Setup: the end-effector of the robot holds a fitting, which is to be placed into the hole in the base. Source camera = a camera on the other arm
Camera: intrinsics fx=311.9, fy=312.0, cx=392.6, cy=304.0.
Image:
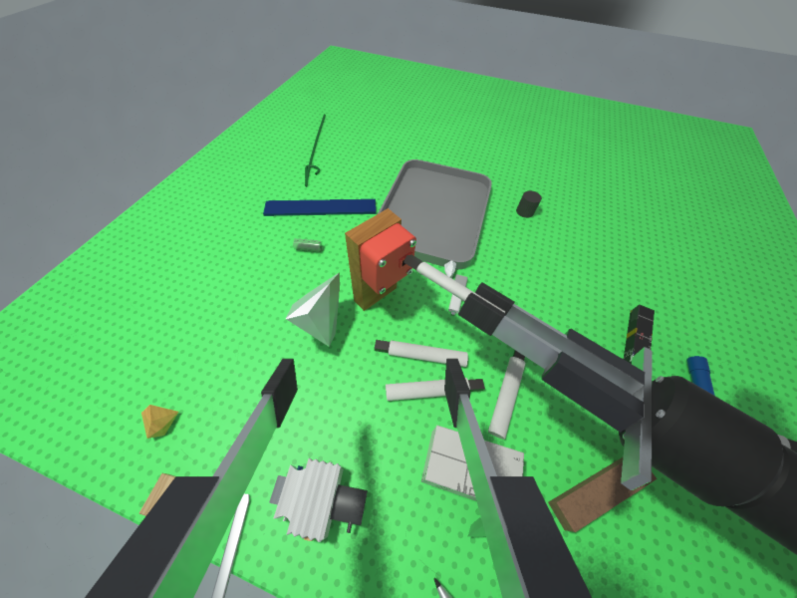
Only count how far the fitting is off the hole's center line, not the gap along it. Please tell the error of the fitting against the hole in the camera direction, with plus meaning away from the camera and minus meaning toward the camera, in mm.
-4 mm
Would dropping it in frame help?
Yes
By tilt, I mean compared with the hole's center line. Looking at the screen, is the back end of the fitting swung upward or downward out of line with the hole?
upward
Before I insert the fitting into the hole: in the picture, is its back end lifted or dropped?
Lifted
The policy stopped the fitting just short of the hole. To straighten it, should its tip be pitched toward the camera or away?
Its tip should be pitched away from the camera.
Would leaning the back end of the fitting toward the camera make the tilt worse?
No
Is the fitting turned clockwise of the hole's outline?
Yes.
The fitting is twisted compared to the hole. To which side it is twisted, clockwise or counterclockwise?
Clockwise
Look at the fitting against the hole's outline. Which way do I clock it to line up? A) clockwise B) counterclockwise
B
